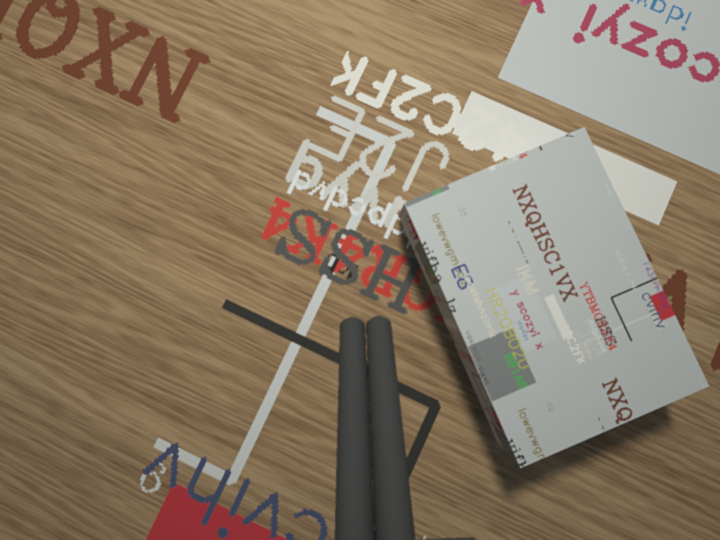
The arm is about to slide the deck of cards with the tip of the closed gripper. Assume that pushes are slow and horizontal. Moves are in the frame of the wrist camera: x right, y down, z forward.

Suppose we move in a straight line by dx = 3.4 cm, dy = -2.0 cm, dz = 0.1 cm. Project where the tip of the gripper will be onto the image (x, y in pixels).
(470, 270)

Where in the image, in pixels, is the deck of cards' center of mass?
(538, 292)

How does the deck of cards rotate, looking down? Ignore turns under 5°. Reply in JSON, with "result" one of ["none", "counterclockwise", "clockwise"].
{"result": "clockwise"}
